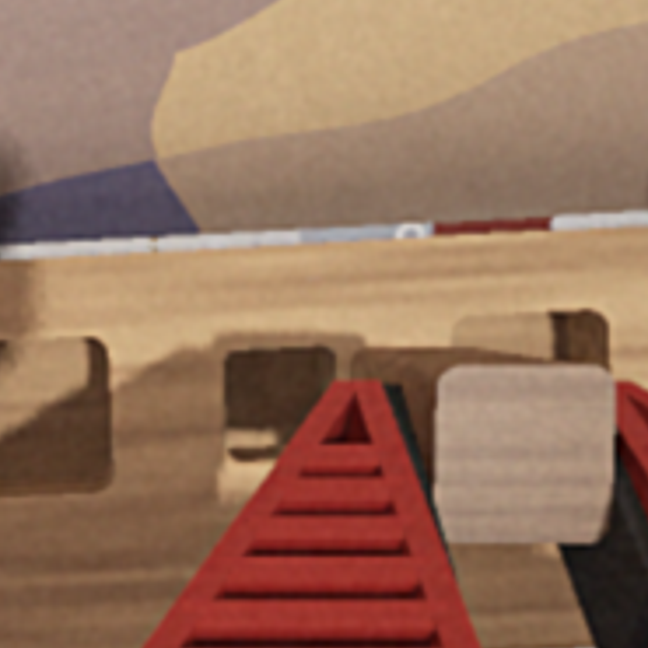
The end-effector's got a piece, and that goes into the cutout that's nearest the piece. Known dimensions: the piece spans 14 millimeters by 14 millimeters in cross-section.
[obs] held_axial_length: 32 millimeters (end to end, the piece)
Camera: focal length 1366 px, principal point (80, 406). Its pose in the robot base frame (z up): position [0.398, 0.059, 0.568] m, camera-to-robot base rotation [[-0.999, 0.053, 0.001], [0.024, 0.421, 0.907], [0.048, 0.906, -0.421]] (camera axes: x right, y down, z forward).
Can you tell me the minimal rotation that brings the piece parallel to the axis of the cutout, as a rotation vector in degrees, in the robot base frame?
[-1, 0, 1]

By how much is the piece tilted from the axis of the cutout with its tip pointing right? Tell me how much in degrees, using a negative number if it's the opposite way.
-1

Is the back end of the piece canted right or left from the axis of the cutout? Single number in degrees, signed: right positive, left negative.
1

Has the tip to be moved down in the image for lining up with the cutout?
yes

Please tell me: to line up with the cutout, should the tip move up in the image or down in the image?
down

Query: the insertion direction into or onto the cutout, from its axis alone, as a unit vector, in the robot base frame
[0.00, 0.86, -0.51]

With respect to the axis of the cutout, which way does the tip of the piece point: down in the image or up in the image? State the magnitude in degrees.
1 degree down

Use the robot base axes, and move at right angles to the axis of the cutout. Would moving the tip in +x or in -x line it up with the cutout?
+x

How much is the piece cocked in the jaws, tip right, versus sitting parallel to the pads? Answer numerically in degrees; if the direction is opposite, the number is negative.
-1
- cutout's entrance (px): (282, 404)
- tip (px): (417, 414)
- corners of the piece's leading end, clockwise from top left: (350, 346), (487, 346), (483, 482), (347, 482)
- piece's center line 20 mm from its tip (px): (476, 437)
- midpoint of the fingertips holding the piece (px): (469, 435)
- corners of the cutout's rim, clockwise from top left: (223, 350), (336, 344), (340, 457), (227, 463)
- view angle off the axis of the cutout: 10 degrees
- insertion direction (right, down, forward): [0.00, -0.10, 0.99]

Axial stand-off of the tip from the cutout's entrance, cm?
Unclear when looking along the axis: about 1.70 to 3.60 cm. A side view would settle it.
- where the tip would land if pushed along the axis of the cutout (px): (353, 387)
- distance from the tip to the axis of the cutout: 0.92 cm
